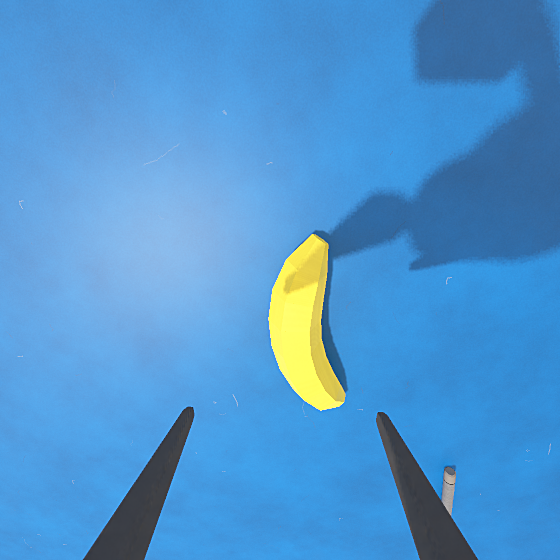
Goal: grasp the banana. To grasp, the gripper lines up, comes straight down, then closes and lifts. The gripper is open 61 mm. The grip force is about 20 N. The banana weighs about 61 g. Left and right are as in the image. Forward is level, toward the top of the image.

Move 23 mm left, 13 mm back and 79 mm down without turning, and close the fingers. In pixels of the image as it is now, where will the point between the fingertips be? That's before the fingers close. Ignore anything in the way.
(248, 321)

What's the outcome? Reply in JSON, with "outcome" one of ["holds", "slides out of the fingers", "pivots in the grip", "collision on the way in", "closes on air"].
{"outcome": "collision on the way in"}

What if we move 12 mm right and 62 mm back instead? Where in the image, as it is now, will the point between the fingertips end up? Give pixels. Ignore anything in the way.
(312, 522)

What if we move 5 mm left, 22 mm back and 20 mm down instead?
(272, 411)

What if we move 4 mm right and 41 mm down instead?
(294, 341)

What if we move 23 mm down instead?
(285, 367)
